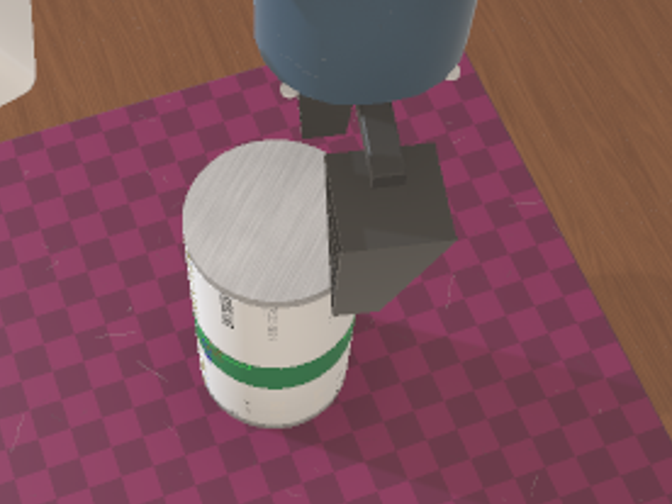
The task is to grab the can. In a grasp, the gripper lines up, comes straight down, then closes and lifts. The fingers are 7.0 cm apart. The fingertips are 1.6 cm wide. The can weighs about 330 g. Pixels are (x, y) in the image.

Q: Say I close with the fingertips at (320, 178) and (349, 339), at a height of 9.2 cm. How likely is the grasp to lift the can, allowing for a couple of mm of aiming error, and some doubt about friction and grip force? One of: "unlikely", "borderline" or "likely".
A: borderline
